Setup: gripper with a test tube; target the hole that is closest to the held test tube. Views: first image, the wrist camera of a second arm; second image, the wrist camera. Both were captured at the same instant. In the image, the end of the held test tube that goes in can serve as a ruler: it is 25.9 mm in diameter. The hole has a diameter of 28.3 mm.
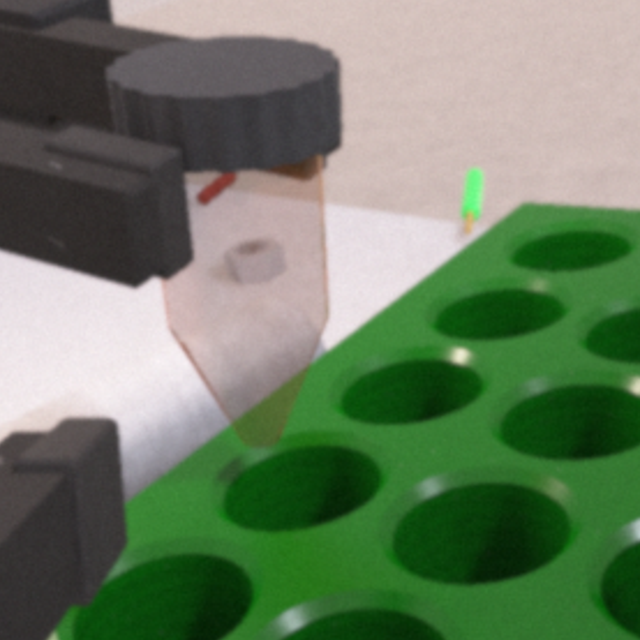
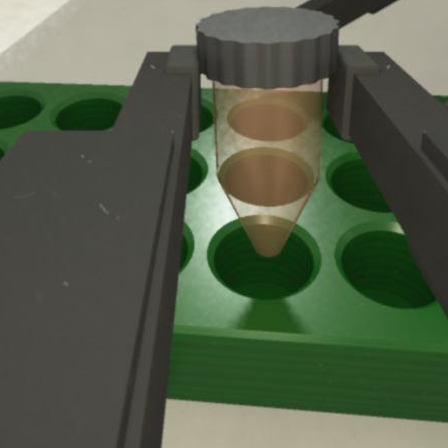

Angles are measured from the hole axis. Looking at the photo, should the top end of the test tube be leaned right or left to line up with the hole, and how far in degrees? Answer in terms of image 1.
Left, 7°
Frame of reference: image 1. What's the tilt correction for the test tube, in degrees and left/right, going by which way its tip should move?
7° right
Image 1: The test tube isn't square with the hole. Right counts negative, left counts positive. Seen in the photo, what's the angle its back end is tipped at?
-7°
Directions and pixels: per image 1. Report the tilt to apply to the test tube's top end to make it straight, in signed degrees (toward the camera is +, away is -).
-4°
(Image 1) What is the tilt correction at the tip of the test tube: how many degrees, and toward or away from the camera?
4° toward the camera
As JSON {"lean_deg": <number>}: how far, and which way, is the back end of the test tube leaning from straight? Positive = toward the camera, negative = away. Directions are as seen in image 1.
{"lean_deg": 4}
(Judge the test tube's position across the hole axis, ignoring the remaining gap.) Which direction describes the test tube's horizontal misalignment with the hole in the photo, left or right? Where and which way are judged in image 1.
Left
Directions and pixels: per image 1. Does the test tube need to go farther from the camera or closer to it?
Closer to the camera, by 3.2 mm.
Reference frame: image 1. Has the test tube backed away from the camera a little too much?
Yes
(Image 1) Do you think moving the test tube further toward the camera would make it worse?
No
